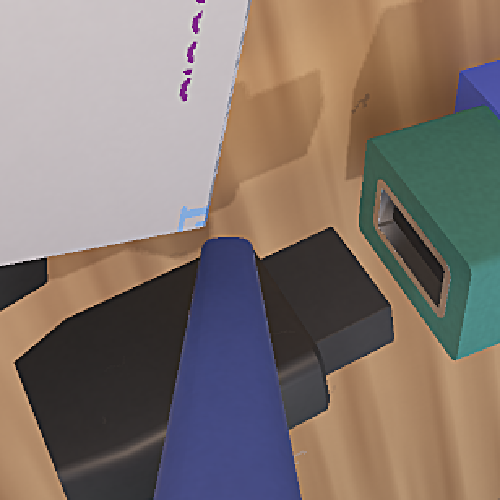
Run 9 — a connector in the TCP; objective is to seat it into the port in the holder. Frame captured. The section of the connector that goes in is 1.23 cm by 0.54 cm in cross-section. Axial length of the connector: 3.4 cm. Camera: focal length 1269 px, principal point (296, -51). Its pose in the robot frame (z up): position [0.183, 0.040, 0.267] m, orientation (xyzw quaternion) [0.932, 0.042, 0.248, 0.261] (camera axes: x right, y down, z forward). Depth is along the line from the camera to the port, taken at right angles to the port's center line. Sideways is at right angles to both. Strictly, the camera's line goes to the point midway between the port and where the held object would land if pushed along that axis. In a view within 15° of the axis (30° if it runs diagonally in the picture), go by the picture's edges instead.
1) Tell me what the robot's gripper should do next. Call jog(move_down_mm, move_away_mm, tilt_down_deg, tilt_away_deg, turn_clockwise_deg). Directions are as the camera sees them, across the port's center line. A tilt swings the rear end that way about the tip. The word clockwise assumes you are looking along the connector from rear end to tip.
jog(-1.8, 0.4, -6, -7, 3)
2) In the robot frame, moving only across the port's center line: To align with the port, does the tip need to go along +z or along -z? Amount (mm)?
-z, 2 mm
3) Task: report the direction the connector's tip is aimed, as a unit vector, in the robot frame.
[0.94, 0.33, -0.01]
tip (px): (363, 281)
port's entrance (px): (410, 246)
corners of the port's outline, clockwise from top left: (382, 186), (445, 269), (439, 309), (378, 225)
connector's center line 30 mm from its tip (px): (86, 416)
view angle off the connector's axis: 75 degrees
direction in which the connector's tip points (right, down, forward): [0.89, -0.34, 0.31]
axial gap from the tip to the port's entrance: 6 mm
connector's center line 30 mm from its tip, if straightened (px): (78, 381)
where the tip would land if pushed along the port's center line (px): (417, 262)
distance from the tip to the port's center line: 2 mm
